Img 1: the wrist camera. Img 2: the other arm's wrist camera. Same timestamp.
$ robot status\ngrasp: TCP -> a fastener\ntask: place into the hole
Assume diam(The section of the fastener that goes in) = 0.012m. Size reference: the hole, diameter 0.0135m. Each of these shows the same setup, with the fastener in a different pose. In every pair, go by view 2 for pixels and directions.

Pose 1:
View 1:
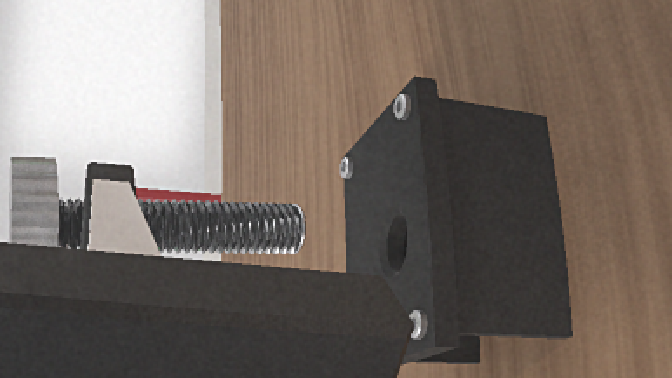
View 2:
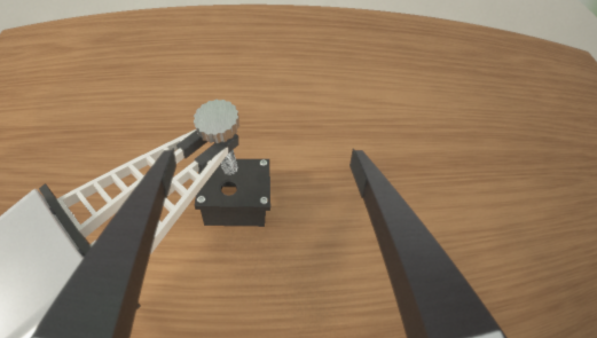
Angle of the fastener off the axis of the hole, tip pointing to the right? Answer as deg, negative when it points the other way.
6
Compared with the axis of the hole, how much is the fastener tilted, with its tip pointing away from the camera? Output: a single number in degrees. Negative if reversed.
5
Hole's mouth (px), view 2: (228, 187)
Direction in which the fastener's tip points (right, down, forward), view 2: [0.09, 0.54, 0.84]
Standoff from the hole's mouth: 23 mm

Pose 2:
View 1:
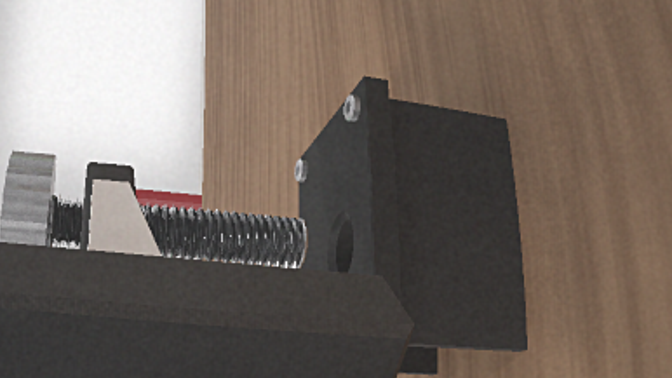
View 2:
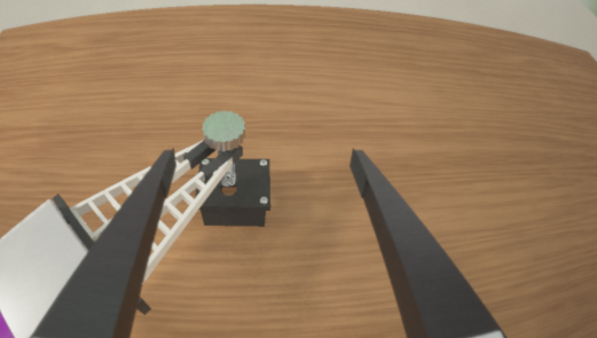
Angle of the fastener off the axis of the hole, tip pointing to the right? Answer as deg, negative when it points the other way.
0
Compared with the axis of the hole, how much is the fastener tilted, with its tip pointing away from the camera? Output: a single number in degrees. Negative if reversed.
0
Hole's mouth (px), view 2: (228, 187)
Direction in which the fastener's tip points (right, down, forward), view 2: [-0.01, 0.62, 0.78]
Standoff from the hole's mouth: 9 mm

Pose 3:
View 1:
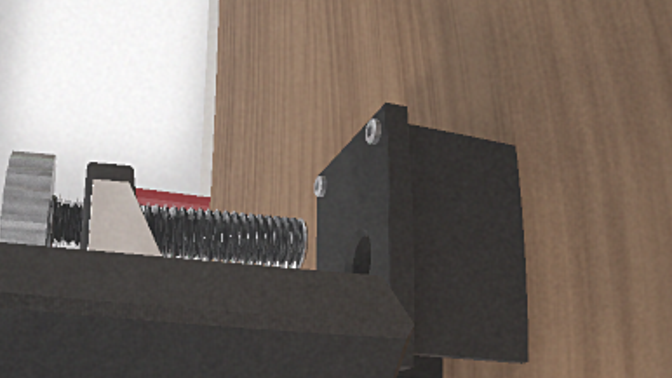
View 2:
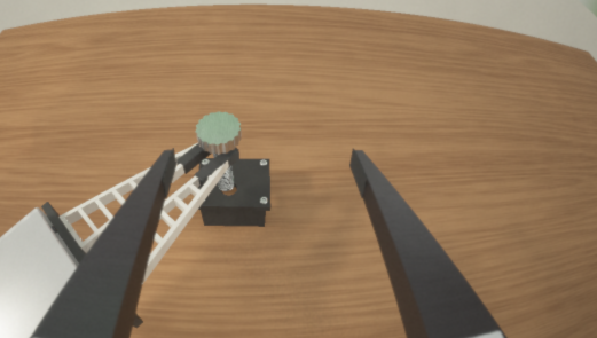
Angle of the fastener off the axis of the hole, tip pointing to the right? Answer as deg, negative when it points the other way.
1
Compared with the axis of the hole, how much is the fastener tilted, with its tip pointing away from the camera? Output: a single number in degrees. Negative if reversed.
-1
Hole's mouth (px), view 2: (228, 187)
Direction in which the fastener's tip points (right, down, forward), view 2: [0.02, 0.63, 0.78]
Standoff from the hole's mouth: 18 mm

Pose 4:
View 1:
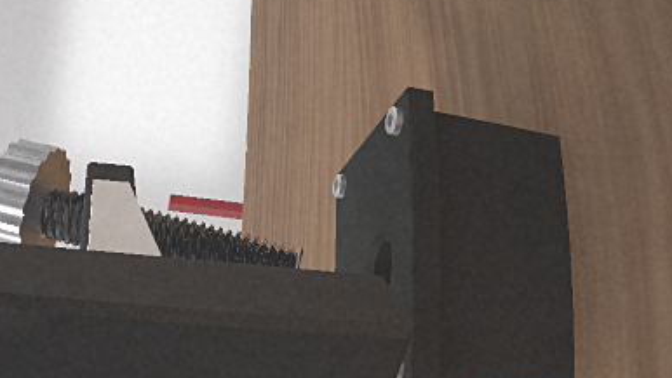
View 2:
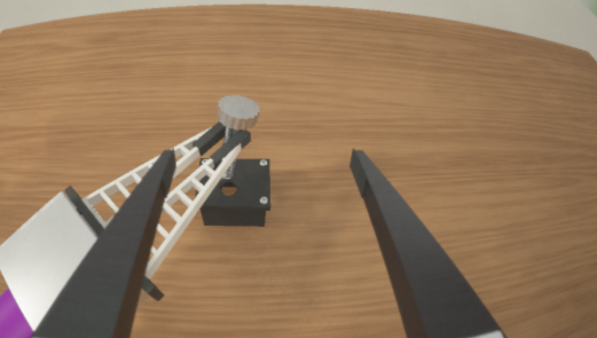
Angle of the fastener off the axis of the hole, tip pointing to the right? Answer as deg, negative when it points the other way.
-12
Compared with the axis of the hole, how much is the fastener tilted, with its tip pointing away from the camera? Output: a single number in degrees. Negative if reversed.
-9
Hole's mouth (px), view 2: (228, 187)
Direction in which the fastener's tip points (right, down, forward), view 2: [-0.20, 0.74, 0.64]
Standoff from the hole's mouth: 17 mm
